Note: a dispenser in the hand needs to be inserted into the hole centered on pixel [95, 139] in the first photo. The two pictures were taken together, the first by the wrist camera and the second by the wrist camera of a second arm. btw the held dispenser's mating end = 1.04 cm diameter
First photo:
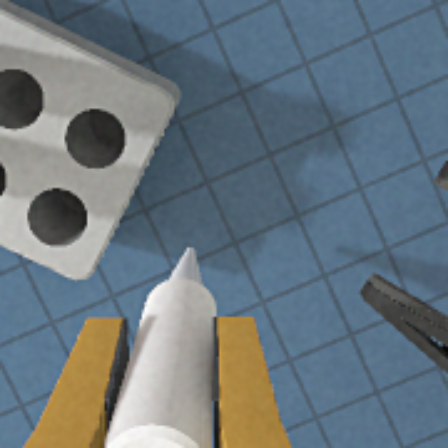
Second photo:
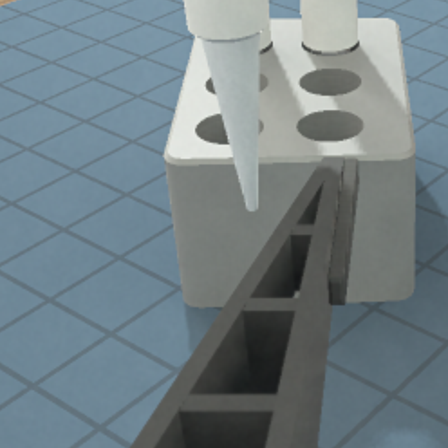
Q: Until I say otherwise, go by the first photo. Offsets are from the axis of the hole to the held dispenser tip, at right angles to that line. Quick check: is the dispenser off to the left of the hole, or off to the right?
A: It's off to the right.
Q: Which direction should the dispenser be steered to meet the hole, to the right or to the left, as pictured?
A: It should be steered to the left.
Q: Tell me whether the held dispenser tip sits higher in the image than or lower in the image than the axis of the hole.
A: lower
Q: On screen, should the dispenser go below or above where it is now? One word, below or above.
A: above
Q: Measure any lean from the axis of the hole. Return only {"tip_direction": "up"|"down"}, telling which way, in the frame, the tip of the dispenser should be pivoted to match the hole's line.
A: {"tip_direction": "down"}
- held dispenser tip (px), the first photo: (190, 251)
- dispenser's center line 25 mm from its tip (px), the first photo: (184, 288)
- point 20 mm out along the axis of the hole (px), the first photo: (80, 151)
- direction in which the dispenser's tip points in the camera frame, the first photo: [0.03, -0.14, 0.99]
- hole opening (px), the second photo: (330, 125)
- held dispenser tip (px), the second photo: (252, 208)
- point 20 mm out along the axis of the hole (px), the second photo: (327, 41)
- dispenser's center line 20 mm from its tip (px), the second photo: (240, 115)
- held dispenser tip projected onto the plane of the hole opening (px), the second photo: (252, 209)
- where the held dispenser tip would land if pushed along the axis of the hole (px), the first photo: (190, 251)
